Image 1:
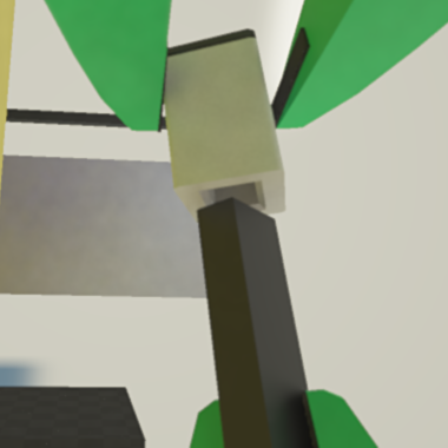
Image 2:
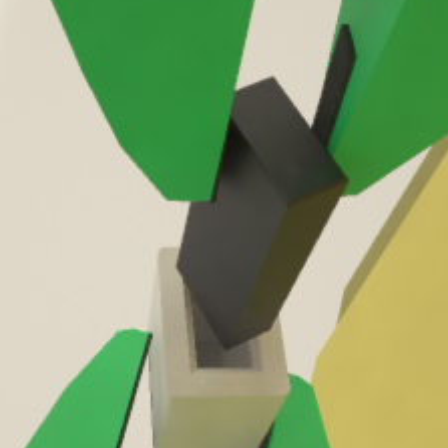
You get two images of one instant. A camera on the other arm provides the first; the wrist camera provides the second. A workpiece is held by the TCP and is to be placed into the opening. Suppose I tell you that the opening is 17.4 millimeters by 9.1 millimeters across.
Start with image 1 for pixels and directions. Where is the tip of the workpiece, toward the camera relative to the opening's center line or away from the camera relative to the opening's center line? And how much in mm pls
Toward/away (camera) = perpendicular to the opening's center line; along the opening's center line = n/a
away, 3 mm
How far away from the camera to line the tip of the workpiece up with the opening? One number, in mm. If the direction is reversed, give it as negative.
-3
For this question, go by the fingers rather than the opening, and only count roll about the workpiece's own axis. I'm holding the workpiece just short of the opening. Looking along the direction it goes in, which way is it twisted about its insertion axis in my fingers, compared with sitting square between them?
Counterclockwise
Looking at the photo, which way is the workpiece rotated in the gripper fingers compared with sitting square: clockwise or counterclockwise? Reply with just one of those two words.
counterclockwise
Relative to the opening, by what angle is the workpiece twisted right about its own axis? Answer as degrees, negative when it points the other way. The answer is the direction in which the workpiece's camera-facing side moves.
-25
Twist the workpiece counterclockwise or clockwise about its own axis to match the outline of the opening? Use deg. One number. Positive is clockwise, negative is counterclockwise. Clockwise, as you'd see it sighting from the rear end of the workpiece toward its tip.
25
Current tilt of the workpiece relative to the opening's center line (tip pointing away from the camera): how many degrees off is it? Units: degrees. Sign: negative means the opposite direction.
5
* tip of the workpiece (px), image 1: (236, 212)
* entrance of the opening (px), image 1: (234, 201)
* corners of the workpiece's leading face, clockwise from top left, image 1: (199, 208), (232, 196), (272, 217), (240, 226)
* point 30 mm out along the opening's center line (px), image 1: (260, 361)
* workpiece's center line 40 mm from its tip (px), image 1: (271, 436)
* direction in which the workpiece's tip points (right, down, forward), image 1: [-0.04, -0.89, 0.46]
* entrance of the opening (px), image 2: (220, 317)
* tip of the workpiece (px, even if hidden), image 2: (221, 299)
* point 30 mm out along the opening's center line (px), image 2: (251, 213)
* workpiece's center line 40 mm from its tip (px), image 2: (270, 164)
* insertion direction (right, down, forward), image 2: [-0.02, 0.53, 0.85]
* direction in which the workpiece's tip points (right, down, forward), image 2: [-0.03, 0.45, 0.89]
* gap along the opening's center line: 2 mm
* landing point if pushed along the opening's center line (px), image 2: (220, 304)
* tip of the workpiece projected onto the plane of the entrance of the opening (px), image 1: (235, 204)
